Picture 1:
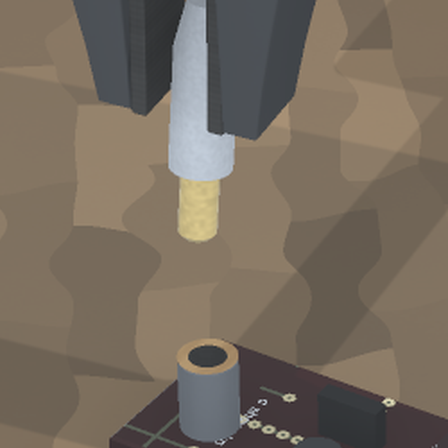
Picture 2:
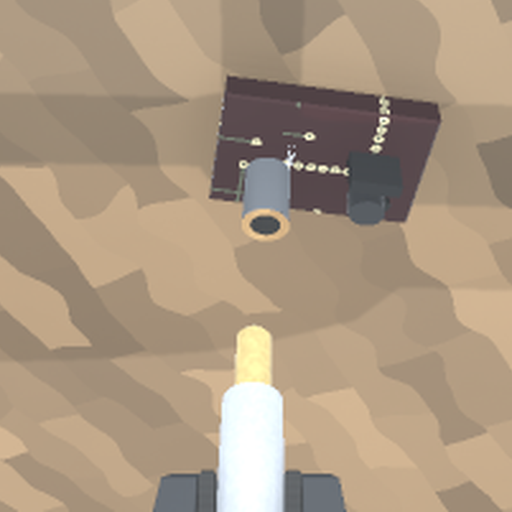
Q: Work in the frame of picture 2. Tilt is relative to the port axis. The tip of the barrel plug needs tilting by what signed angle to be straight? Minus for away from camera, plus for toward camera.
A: +6°
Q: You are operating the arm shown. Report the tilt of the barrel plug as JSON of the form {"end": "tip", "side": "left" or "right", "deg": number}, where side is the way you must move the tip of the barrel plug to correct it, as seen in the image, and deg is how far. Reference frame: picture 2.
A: {"end": "tip", "side": "right", "deg": 2}
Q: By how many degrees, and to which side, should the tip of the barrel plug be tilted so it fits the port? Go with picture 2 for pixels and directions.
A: 2° to the right
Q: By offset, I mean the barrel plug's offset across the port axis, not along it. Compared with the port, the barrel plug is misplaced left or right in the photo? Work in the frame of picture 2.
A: Left
